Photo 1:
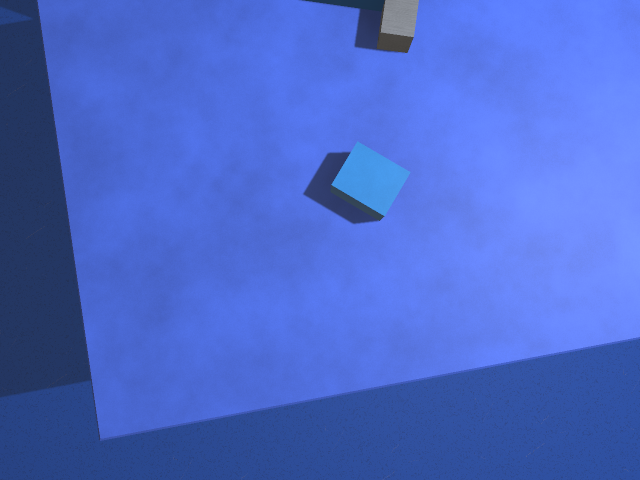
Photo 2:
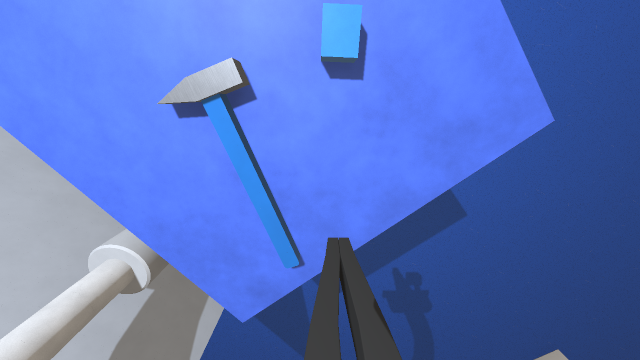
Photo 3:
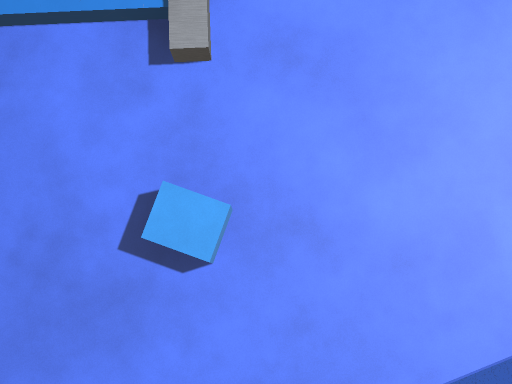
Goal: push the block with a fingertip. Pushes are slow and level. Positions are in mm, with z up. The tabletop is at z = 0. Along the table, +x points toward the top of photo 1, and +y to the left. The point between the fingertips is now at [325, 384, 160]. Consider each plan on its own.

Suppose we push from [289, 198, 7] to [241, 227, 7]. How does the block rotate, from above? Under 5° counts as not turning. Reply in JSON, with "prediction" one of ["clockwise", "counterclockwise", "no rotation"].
{"prediction": "clockwise"}

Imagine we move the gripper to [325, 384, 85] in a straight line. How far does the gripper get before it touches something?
All the way

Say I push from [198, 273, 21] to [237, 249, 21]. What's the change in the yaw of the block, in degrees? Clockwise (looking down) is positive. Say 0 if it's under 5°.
0

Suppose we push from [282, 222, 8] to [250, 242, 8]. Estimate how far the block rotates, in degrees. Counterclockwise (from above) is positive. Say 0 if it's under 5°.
0

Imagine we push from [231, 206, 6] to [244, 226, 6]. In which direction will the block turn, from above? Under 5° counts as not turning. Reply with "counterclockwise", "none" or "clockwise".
counterclockwise

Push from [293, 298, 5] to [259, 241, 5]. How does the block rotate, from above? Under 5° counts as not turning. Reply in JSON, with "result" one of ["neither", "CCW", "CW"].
{"result": "CW"}

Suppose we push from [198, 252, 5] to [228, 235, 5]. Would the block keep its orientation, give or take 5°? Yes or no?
No

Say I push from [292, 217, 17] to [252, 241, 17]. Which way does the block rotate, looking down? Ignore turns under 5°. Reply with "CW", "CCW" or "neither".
neither

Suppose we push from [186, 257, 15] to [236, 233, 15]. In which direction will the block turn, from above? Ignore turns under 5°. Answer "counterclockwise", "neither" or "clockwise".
counterclockwise
